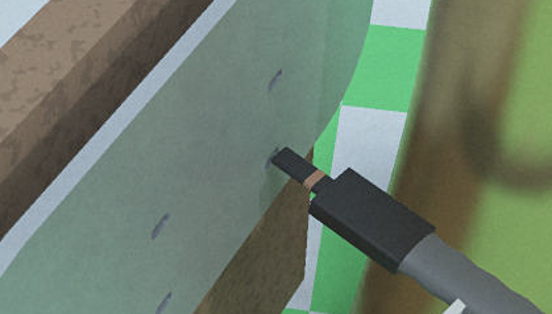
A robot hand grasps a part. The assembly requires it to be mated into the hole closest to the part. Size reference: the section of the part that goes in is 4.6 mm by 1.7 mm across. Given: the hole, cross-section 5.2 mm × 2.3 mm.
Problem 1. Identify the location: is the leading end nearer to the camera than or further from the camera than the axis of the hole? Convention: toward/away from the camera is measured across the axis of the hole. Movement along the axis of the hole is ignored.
Nearer

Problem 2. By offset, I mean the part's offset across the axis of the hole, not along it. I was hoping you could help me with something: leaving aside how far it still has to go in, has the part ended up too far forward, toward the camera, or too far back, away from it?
forward

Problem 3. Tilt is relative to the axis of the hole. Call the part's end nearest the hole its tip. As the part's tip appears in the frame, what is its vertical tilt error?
Tip tilted up

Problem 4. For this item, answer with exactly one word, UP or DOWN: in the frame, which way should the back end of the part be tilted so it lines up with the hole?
UP

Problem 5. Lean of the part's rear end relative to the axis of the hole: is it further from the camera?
No

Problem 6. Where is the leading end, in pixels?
(278, 154)

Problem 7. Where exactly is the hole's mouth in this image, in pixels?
(271, 158)

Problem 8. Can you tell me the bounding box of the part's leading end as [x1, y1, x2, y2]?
[270, 146, 287, 162]

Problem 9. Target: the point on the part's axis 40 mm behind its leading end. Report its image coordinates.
(466, 287)

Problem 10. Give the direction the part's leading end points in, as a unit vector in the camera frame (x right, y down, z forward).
[-0.73, -0.53, 0.43]

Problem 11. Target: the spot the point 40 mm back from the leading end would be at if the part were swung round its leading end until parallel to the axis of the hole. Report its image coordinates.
(495, 238)

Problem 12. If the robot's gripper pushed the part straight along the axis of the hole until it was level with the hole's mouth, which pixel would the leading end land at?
(271, 151)

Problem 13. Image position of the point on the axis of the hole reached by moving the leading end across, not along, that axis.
(278, 161)
